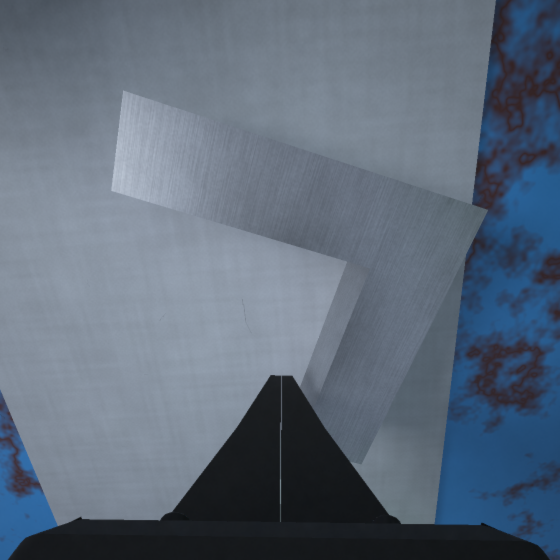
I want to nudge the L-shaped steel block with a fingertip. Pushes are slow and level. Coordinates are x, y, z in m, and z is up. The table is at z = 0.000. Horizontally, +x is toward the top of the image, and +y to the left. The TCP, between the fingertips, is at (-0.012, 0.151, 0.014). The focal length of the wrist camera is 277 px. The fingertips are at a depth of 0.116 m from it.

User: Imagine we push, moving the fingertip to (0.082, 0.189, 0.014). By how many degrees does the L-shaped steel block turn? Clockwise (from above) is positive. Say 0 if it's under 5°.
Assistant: 17

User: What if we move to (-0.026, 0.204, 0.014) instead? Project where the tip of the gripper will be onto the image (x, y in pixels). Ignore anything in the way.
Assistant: (162, 406)

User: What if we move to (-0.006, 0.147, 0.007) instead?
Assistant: (291, 359)

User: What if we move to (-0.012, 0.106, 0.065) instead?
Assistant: (468, 513)
